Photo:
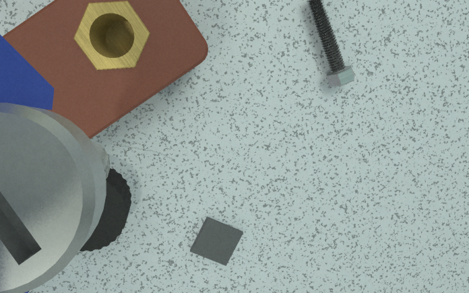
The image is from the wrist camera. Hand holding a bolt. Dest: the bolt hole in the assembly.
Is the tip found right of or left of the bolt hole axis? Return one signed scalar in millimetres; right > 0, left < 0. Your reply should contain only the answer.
-3.8
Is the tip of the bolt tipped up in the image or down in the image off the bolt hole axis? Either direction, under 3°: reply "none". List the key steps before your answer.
Tip at (85, 164)
50 mm back along its center line: (15, 191)
If it were straight, that would be at (15, 251)
The difference has a component of 56.7 px up in the image
At about 5.33 px/mm, that's 56.7 / 5.33 = 10.6 mm
Its back end leans asin(10.6 / 50) = 12° that way, so its tip points down in the image
Answer: Down
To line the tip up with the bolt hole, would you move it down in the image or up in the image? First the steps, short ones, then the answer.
Tip at (85, 164), bolt hole at (111, 35)
Gap along the axis ≈ 37.1 mm
Pushed straight in, it lands at (107, 137)
Its miss has a component of 101.9 px down in the image
Scale that way ≈ 2.45 px/mm
Offset = 101.9 / 2.45 = 41.6 mm
Answer: Up
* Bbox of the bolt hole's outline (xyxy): [89, 13, 134, 58]
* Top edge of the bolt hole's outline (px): (110, 13)
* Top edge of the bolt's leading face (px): (85, 141)
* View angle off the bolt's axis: 14°
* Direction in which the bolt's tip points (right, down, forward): [-0.10, 0.04, 0.99]
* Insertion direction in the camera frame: [-0.10, -0.17, 0.98]
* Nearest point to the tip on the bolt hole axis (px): (90, 29)
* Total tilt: 12°
